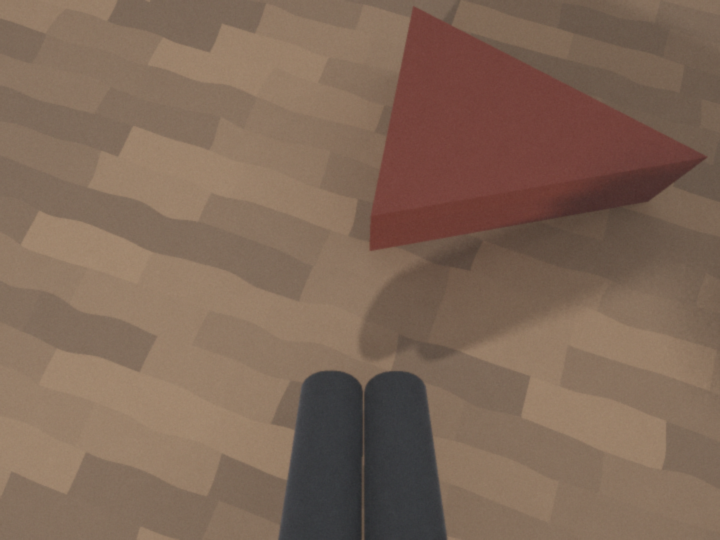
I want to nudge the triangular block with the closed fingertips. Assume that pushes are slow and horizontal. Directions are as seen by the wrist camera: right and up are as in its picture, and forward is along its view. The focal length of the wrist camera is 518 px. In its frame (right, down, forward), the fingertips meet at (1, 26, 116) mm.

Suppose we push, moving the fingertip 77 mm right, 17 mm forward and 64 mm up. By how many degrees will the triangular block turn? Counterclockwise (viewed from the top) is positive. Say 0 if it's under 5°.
23
